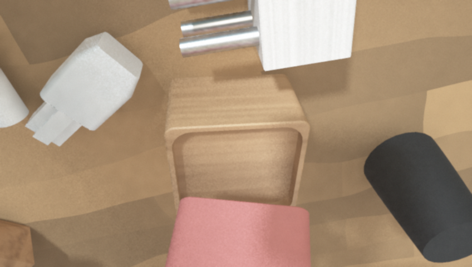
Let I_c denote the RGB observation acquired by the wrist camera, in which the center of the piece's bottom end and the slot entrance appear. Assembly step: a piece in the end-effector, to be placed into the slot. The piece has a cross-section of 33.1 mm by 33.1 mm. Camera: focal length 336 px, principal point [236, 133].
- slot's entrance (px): [237, 177]
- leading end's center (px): [242, 227]
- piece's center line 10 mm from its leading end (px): [239, 263]
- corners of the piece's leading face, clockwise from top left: [178, 194], [311, 207], [293, 253], [191, 242]
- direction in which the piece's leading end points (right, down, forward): [0.10, -0.78, 0.62]
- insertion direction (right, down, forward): [-0.10, -0.62, 0.78]
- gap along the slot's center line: 13.5 mm
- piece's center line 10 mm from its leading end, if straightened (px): [247, 259]
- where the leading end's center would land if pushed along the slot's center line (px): [238, 192]
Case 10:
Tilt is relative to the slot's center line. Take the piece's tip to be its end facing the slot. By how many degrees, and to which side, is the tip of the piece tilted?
13° to the right
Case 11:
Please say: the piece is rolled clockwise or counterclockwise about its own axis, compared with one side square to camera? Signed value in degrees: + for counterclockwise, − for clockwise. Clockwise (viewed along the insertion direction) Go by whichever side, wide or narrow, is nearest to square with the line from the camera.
1
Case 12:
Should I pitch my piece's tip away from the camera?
Yes.
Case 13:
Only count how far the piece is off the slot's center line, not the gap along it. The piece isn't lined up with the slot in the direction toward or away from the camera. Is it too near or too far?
Too far
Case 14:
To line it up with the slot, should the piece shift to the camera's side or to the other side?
the camera's side
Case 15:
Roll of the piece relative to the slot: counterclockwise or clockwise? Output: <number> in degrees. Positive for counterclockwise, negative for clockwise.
1
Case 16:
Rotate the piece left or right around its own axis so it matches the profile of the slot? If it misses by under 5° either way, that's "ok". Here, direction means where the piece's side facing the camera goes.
ok
